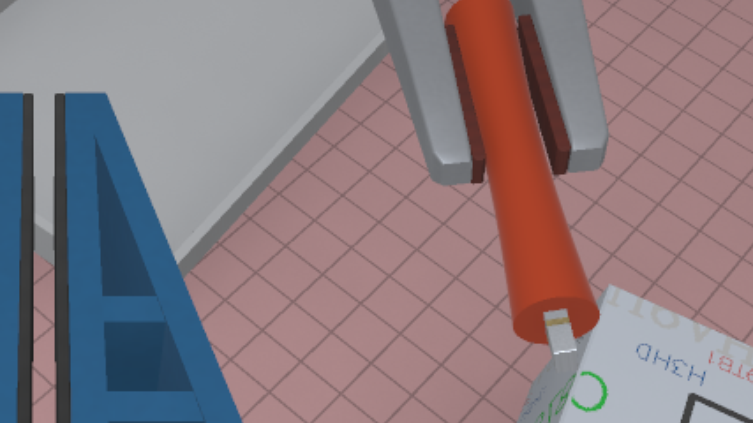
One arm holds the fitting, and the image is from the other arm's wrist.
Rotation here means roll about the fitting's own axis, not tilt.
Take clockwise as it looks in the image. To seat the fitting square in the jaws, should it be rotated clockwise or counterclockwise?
clockwise
